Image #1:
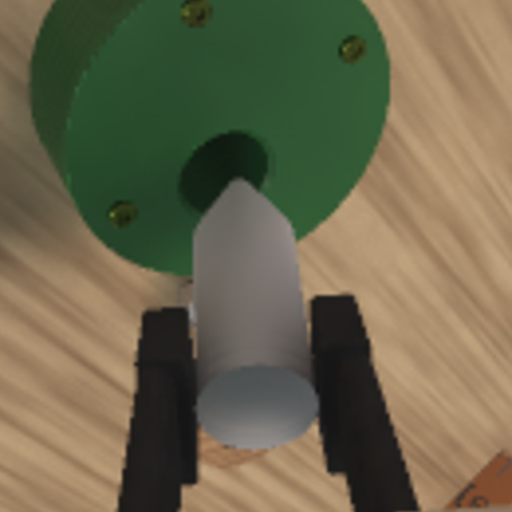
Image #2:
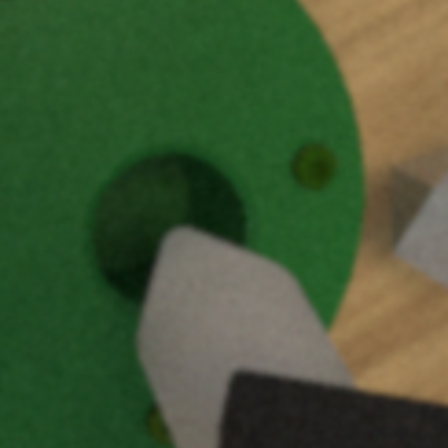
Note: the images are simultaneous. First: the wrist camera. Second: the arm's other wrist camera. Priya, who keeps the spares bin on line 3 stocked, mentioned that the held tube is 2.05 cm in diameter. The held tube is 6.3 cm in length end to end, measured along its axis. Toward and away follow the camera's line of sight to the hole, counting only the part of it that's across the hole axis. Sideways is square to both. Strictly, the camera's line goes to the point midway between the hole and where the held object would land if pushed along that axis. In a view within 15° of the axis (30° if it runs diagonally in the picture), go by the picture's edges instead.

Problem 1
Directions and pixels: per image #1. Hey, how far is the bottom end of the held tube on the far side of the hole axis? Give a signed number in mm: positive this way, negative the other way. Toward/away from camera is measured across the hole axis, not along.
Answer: -0.8
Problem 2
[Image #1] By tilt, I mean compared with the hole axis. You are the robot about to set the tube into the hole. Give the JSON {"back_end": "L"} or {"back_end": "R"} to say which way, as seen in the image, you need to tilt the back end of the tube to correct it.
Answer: {"back_end": "R"}
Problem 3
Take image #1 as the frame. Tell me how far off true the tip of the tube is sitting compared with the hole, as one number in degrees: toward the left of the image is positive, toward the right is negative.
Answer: -19°
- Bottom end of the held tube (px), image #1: [239, 188]
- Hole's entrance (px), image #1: [227, 177]
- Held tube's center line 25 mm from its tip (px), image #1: [245, 262]
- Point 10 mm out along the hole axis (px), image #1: [246, 200]
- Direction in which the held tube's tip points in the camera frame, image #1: [-0.01, -0.58, 0.81]
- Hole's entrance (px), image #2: [174, 235]
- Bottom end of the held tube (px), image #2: [181, 245]
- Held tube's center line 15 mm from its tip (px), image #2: [215, 312]
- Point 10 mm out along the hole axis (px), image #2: [197, 250]
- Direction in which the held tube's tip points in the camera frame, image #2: [-0.34, -0.61, 0.72]
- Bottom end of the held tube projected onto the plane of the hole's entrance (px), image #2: [167, 235]
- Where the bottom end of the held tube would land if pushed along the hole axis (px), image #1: [227, 174]
